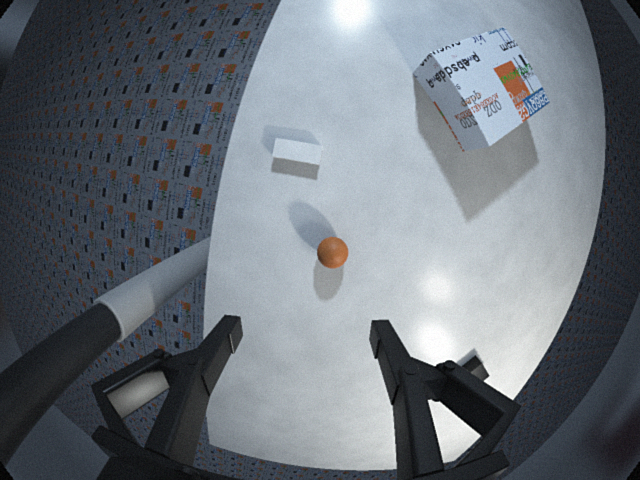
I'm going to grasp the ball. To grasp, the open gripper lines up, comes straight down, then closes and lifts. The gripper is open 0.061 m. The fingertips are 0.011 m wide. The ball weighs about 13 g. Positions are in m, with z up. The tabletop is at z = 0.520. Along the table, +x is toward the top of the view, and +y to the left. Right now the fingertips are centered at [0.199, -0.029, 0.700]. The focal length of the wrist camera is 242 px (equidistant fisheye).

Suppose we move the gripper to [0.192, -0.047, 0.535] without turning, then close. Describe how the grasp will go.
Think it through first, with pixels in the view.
Open fingertips: [303, 251] and [358, 251]
Their height above the table: 0.015 m
Way in: clear.
The fingers overlap it by 0.020 m from their tips.
Width at the pads: 0.034 m
Once gripped, the pads press on it head-on.
Weight: about 13 g
Center of mass: [332, 252], 0.001 m horizontally from the middle of where it's gripped
The pads can hold that.
Answer: It's held firmly, and lifts cleanly.

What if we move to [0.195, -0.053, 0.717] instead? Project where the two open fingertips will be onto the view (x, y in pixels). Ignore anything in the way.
[288, 359] and [429, 354]

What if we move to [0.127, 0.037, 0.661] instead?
[194, 365] and [265, 376]

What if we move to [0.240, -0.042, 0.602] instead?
[291, 215] and [366, 216]

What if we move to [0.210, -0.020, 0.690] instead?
[229, 296] and [351, 300]

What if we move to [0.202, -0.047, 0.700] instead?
[278, 323] and [407, 322]

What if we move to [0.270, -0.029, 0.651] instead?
[258, 177] and [360, 177]

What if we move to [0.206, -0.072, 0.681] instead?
[331, 299] and [437, 296]

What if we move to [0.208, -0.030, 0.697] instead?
[243, 308] and [373, 311]
